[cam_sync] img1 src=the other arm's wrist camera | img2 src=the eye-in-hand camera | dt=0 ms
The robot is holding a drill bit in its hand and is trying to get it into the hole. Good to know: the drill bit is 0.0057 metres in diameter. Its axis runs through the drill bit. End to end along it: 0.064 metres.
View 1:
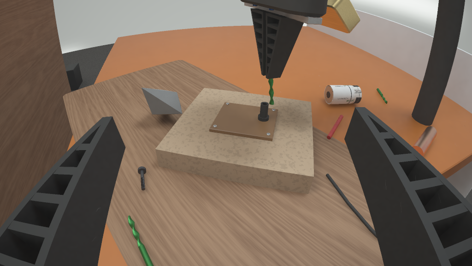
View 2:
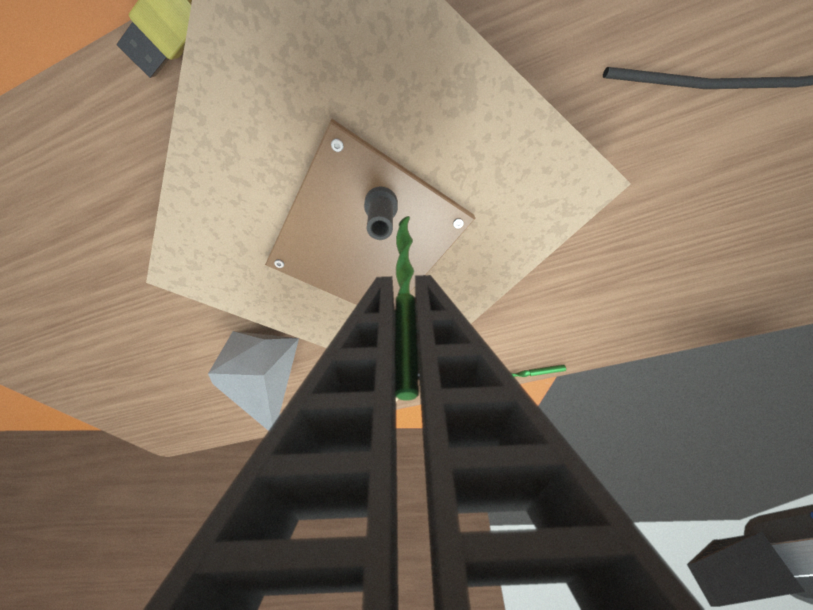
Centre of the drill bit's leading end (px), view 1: [271, 104]
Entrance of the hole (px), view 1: [264, 103]
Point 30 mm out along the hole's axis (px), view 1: [266, 80]
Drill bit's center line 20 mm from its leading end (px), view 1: [271, 88]
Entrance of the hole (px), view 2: [379, 228]
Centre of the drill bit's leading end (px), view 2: [404, 221]
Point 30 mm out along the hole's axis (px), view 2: [376, 279]
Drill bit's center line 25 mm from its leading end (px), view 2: [405, 272]
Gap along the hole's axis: 3.1 mm
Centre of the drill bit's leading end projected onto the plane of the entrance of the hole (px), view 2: [404, 217]
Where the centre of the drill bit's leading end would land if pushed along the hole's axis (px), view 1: [271, 106]
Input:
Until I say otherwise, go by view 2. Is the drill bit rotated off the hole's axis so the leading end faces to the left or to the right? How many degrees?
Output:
1 deg right
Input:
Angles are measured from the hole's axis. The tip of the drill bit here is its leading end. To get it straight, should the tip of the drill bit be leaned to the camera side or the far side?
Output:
Lean it 8° to the far side.
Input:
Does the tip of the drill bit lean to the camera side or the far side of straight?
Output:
It leans to the camera side, by 8°.
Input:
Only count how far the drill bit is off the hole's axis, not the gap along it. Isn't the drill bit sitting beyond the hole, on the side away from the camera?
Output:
No
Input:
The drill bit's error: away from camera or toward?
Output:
Toward the camera.
